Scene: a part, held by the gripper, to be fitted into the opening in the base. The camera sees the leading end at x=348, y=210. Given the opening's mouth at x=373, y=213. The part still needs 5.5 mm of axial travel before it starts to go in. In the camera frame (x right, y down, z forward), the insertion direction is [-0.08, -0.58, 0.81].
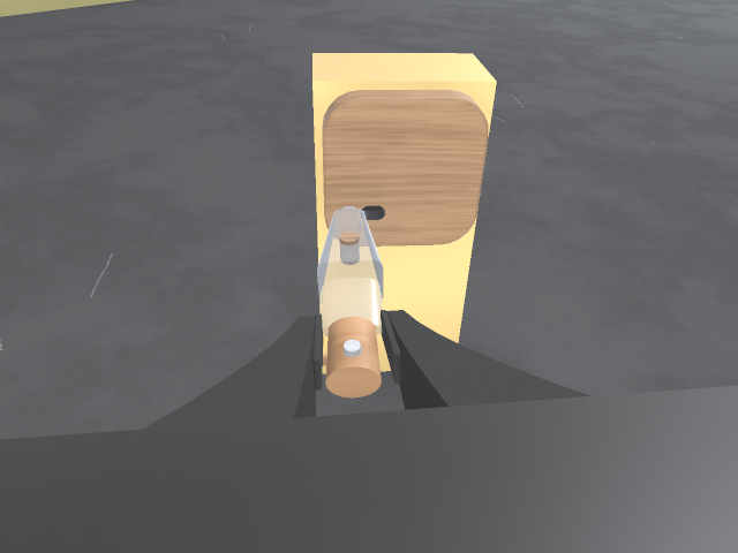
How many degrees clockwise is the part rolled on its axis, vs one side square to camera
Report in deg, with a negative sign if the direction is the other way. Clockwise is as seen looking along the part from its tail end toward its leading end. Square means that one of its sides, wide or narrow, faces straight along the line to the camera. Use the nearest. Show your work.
Across its leading end, its midline runs from x=341, y=211 to x=356, y=210
Square to the camera, that would run from x=341, y=210 to x=356, y=210
So it's rolled about 1° counterclockwise
So: -1
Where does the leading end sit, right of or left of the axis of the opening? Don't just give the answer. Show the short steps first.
Leading end at x=348, y=210, opening at x=373, y=213
Gap along the axis ≈ 5.5 mm
Pushed straight in, it lands at x=347, y=202
Its miss has a component of 23.4 px left
Scale that way ≈ 3.29 px/mm
Offset = 23.4 / 3.29 = 7.1 mm
So: left
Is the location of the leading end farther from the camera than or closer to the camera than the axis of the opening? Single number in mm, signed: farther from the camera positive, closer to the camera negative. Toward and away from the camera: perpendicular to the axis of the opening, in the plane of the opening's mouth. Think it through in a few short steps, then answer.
Leading end at x=348, y=210, opening at x=373, y=213
Gap along the axis ≈ 5.5 mm
Pushed straight in, it lands at x=347, y=202
Its miss has a component of 14.4 px closer to the camera
Scale that way ≈ 2.92 px/mm
Offset = 14.4 / 2.92 = 4.9 mm
So: -4.9
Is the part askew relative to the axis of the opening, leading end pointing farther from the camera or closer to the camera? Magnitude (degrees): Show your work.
If it were straight, the part would be seen about 29° from end-on
It's seen about 30° from end-on
Its tail end leans 30 - 29 = 1° farther from the camera, so its leading end points closer to the camera
So: closer, 1°
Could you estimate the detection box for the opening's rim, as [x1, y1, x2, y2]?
[361, 206, 384, 219]
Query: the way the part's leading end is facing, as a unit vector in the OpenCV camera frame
[-0.04, -0.59, 0.80]
